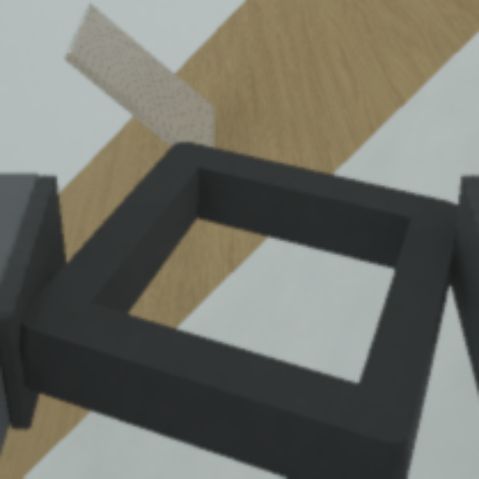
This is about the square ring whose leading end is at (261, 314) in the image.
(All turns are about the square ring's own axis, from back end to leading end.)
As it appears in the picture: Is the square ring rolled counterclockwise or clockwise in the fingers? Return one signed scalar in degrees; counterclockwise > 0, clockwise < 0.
-19
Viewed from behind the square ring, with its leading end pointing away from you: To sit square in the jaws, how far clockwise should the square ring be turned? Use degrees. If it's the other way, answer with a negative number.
-19
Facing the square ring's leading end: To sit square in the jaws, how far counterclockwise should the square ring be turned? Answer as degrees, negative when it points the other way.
-19
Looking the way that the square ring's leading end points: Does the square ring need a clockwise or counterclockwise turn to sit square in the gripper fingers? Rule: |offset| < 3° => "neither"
Counterclockwise
